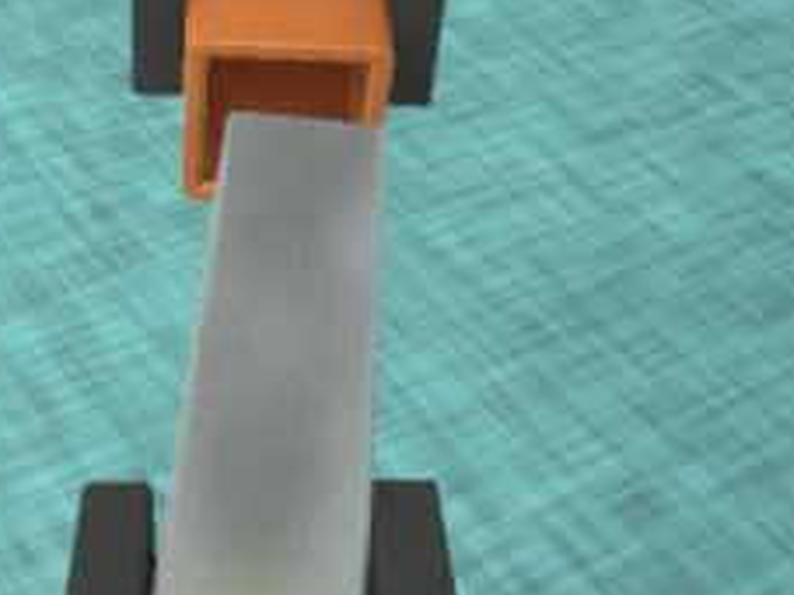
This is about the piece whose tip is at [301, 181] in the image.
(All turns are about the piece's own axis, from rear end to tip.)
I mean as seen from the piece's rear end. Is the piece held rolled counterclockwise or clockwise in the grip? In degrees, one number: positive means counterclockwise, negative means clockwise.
-4
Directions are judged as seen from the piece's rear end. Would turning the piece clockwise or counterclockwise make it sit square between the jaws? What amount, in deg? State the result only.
Counterclockwise, 4°
